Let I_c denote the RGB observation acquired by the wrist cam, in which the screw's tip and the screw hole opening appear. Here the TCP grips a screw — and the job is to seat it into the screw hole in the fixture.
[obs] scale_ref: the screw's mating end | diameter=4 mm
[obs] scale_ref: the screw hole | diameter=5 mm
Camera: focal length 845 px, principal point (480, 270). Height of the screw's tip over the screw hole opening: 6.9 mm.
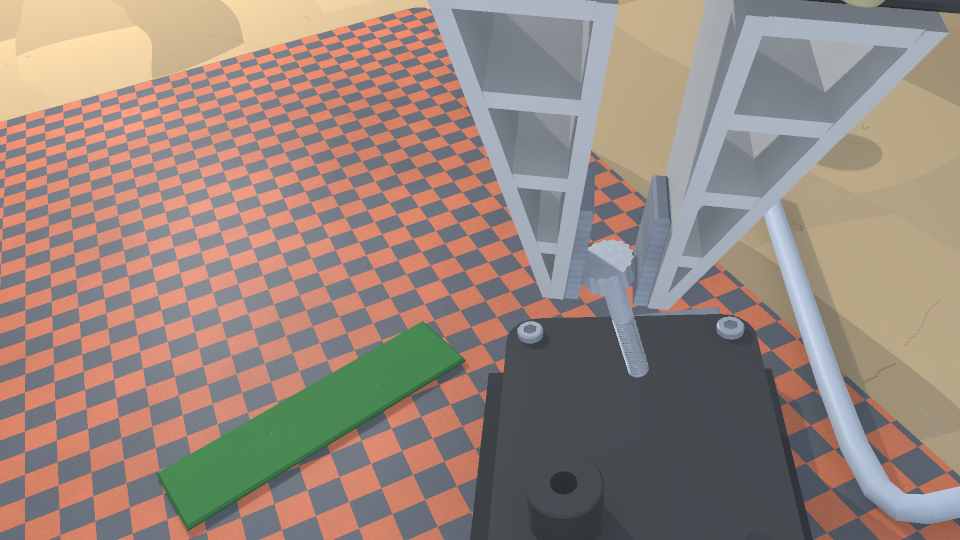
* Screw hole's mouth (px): (563, 482)
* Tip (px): (638, 369)
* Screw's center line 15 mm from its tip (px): (622, 317)
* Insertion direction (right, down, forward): [0.12, 0.77, 0.63]
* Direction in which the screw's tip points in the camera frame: [0.31, 0.70, 0.64]
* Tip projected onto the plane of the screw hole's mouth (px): (638, 394)
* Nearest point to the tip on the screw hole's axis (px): (561, 458)
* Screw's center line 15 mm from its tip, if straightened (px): (638, 310)

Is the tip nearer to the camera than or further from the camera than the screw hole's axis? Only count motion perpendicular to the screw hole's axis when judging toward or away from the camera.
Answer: Further

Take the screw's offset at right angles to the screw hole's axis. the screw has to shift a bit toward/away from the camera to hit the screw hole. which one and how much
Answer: toward, 20.7 mm

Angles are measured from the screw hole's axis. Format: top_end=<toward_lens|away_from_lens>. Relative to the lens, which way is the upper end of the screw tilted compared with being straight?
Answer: top_end=toward_lens

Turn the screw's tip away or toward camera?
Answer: toward

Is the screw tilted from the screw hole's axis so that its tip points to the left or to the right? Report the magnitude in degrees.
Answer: 11° right
